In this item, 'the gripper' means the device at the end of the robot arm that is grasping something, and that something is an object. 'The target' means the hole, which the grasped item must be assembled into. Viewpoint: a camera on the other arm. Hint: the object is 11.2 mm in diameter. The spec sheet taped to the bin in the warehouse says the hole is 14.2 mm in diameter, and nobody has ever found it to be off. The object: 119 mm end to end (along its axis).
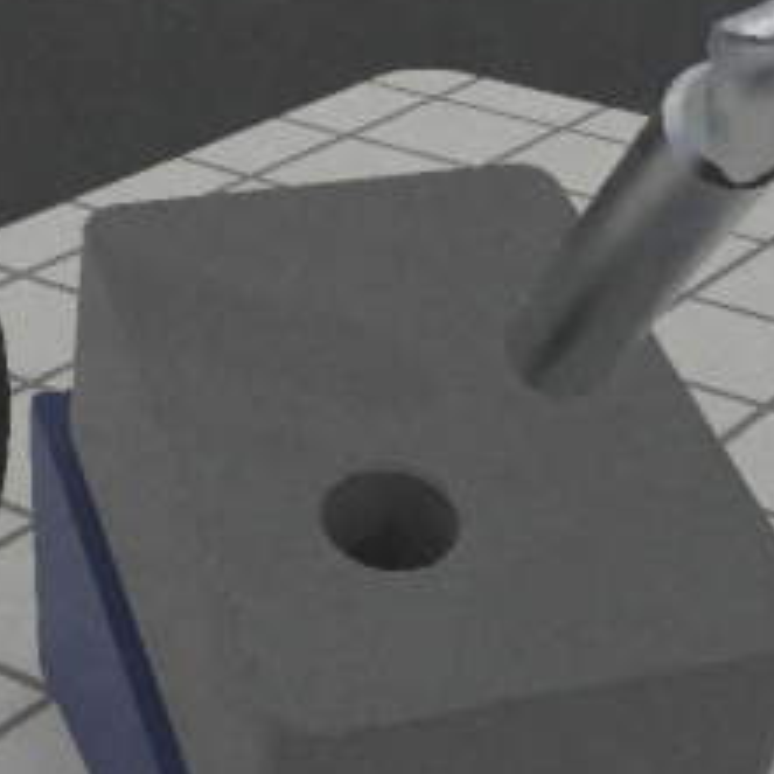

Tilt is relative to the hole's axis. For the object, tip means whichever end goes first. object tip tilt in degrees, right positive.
-9

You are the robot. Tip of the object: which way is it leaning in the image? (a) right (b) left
b

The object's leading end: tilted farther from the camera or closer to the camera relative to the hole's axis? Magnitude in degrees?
Farther, 27 degrees

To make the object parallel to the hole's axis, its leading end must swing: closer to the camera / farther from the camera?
Closer

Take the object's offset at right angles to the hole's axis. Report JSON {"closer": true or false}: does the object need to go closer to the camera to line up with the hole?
{"closer": true}

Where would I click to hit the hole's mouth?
[390, 514]

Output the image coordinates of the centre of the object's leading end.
[557, 348]

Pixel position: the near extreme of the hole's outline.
[378, 564]

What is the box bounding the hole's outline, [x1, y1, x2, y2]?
[321, 465, 460, 566]

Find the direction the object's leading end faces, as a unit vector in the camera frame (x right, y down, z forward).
[-0.22, 0.35, 0.91]

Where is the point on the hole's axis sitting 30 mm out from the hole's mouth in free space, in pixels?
[434, 287]

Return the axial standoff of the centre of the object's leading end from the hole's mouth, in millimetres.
17.4 mm
